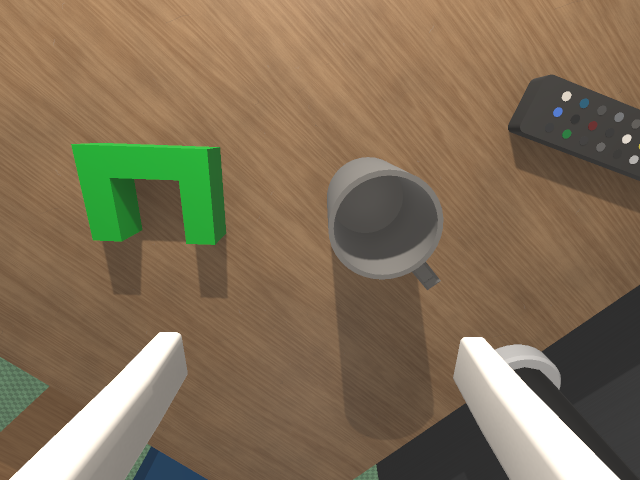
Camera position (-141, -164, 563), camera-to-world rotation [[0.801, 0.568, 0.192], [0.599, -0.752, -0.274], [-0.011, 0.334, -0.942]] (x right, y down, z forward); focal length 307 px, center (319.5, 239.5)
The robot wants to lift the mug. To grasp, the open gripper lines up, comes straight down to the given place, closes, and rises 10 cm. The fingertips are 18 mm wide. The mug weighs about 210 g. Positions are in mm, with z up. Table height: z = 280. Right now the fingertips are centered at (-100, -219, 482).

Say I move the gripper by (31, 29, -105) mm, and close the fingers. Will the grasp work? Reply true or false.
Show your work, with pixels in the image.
Open fingertips: (319, 237) and (456, 239)
Their height above the table: 97 mm
Way in: clear.
Between the pads: nothing. They close 2 mm short of it.
Answer: false

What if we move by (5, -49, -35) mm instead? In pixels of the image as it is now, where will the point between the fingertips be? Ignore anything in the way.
(267, 377)

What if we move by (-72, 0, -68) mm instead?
(203, 186)
